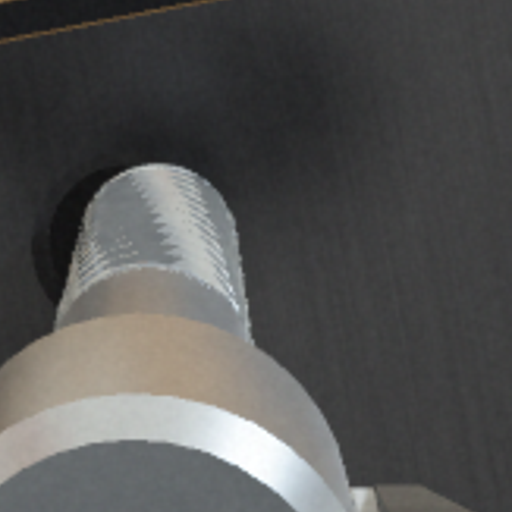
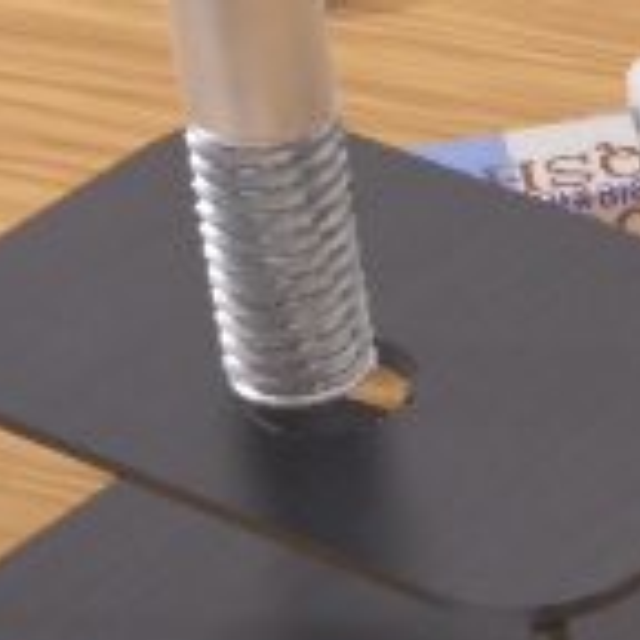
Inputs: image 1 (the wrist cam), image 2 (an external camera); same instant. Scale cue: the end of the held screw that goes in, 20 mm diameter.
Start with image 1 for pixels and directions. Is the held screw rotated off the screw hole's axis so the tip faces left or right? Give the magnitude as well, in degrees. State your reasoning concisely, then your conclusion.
Tip at [157, 237]
50 mm back along its center line: [147, 420]
If it were straight, that would be at [159, 420]
The difference has a component of 11.7 px left
At about 11.53 px/mm, that's 11.7 / 11.53 = 1.0 mm
Its back end leans asin(1.0 / 50) = 1° that way, so its tip points right
So: 1 degree right
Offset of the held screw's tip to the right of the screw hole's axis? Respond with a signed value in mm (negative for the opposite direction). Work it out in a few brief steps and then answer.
Tip at [157, 237], screw hole at [127, 246]
Gap along the axis ≈ 1.3 mm
Pushed straight in, it lands at [157, 234]
Its miss has a component of 30.4 px right
Scale that way ≈ 7.89 px/mm
Offset = 30.4 / 7.89 = 3.9 mm
So: +3.9
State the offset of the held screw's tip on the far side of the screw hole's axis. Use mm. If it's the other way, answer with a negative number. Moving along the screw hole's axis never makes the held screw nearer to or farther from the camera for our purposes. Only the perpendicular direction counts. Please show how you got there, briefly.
Image 1: tip at [157, 237], screw hole at [127, 246]
Image 2: tip at [301, 369], screw hole at [329, 384]
Let g be the gap along the axis, d the offset away from image 1's camera, and s the offset to the right in image 1
s ≈ 3.8 mm
In image 1 it looks -1.2 mm out along the axis: 0.31 g + 0.95 d - 0.03 s = -1.2
In image 2 it looks 2.4 mm out along the axis: 0.86 g + 0.26 d + 0.45 s = 2.4
Solving: g = 1.3 mm, d = -1.6 mm
So: -1.6
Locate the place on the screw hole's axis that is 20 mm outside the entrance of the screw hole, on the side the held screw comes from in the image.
[123, 304]
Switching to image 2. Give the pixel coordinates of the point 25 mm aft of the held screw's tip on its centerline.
[275, 201]
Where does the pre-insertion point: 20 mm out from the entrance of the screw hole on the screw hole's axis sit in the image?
[307, 249]
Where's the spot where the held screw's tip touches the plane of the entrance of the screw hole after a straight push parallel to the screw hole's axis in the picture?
[302, 378]
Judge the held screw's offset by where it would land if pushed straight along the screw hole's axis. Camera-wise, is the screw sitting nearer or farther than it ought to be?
farther
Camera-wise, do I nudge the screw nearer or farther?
nearer
